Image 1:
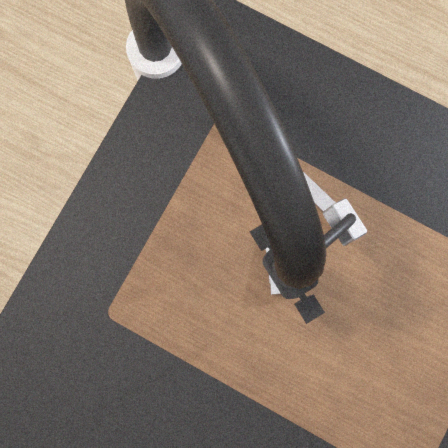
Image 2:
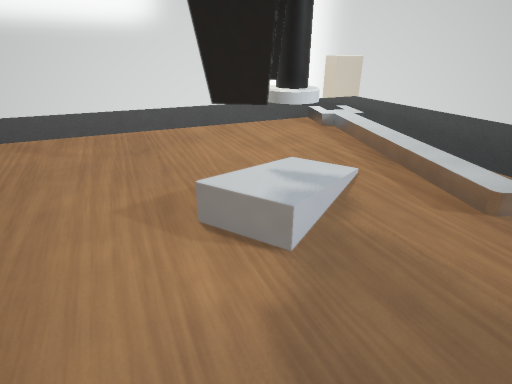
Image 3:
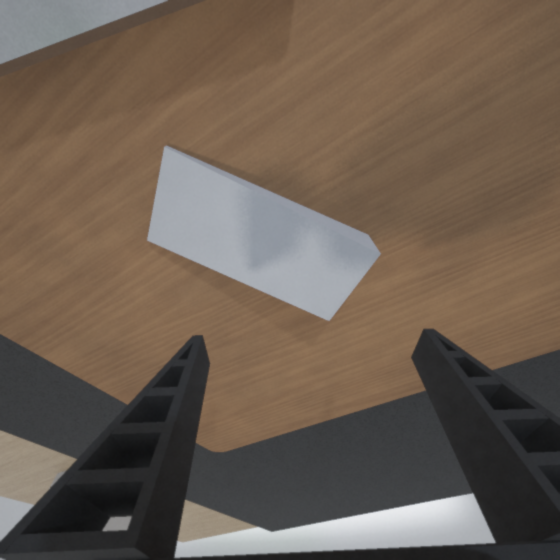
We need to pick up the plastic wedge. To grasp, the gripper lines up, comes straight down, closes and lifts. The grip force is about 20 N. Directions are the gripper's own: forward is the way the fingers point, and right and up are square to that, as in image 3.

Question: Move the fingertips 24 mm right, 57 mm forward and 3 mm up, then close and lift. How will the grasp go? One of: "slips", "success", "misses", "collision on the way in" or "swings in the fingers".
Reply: collision on the way in
